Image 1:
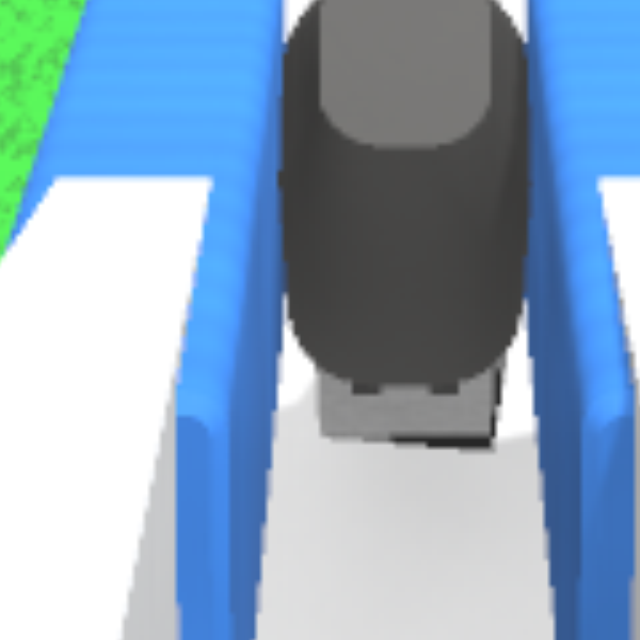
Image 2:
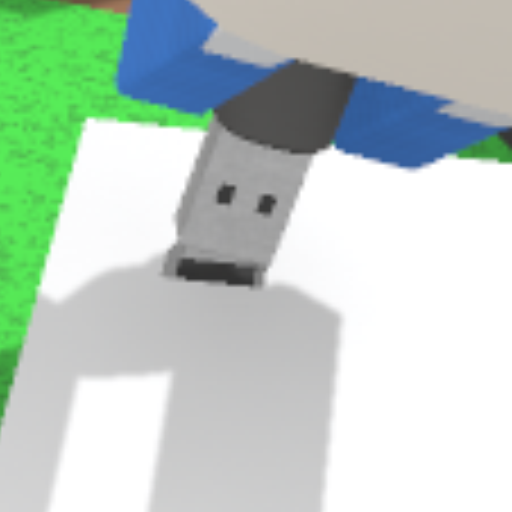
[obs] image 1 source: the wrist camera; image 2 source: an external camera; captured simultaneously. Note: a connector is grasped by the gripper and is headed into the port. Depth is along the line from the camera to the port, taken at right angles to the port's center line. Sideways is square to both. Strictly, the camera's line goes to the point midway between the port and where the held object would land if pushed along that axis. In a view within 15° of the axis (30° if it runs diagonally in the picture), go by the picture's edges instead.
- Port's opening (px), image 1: (421, 365)
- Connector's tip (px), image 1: (405, 362)
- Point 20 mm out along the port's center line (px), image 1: (308, 170)
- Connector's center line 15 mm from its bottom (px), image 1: (405, 216)
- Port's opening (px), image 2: (216, 259)
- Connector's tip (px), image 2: (220, 235)
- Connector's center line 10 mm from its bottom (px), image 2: (258, 133)
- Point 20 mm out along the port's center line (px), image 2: (233, 44)
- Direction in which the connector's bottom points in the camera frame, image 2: [-0.32, 0.83, 0.46]
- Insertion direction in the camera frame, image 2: [-0.07, 0.87, 0.49]
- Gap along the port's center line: 3.0 mm
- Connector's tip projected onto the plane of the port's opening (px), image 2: (217, 266)
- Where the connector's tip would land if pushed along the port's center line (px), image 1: (420, 388)
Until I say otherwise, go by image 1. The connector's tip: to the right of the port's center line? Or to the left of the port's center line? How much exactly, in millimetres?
0.6 mm left
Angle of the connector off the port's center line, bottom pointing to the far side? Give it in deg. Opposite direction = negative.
8
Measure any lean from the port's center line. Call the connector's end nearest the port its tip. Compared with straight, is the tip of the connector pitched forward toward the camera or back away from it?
The tip is pitched back away from the camera.
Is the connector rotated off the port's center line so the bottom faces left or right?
Left
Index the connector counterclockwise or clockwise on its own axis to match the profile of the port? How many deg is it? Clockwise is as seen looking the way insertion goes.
11 degrees clockwise
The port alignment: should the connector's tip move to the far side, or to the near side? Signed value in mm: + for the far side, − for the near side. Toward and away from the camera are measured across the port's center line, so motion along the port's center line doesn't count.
1.0
